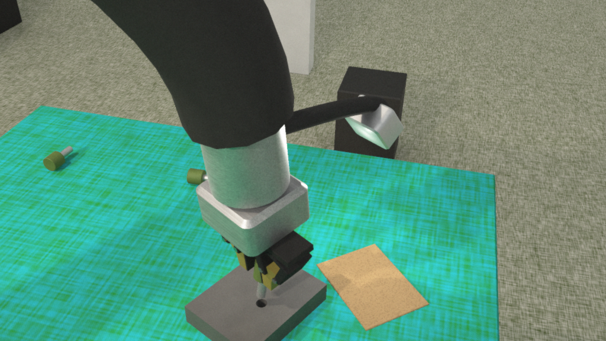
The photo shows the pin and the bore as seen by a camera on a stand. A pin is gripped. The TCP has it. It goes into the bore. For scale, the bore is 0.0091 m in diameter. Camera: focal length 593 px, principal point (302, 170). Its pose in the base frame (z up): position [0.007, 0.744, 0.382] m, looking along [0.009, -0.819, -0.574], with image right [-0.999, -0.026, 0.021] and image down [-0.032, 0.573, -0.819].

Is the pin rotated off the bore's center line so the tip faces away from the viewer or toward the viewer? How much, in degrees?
Toward, 5.5°
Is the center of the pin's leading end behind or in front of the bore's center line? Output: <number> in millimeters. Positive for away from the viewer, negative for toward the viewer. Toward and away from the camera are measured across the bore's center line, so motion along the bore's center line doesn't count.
1.2
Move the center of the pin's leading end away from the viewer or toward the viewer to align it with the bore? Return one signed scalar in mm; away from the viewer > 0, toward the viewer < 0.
-1.2
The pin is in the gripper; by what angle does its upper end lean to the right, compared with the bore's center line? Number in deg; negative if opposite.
7.5
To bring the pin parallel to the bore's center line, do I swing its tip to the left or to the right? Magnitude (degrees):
Right, 7.5°
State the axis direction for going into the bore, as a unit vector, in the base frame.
[0.00, 0.00, -1.00]
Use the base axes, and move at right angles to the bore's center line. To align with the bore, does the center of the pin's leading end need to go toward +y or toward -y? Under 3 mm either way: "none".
none
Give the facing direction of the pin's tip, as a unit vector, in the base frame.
[0.12, 0.11, -0.99]
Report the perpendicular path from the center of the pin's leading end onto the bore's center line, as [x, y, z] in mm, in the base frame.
[-0.4, 1.2, 0.0]
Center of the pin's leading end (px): (260, 295)
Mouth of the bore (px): (261, 303)
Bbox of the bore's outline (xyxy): [255, 299, 267, 307]
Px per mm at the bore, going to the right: 1.2
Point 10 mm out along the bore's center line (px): (261, 294)
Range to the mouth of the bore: 49.3 cm
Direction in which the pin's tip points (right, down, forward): [-0.14, 0.87, 0.48]
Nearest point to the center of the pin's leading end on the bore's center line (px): (261, 297)
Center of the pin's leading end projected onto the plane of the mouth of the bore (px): (261, 302)
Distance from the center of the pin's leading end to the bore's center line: 1.2 mm
